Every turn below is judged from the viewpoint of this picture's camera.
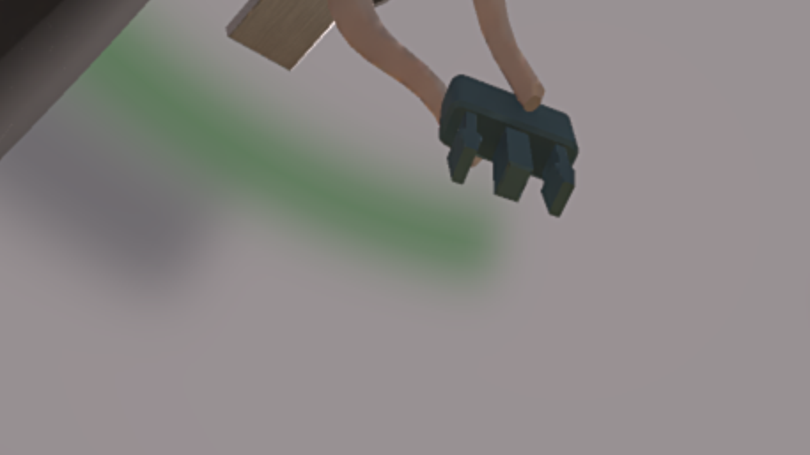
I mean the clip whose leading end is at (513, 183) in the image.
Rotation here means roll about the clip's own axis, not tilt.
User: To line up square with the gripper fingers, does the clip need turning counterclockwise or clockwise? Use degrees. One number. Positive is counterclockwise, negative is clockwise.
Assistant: -22
